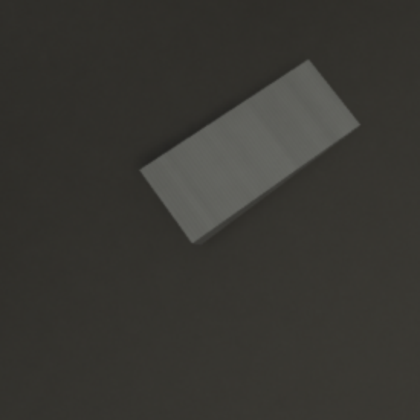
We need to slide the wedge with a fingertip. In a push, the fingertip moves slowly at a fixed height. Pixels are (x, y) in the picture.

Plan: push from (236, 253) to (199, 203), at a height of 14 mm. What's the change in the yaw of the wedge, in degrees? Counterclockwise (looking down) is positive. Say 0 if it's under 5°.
-20
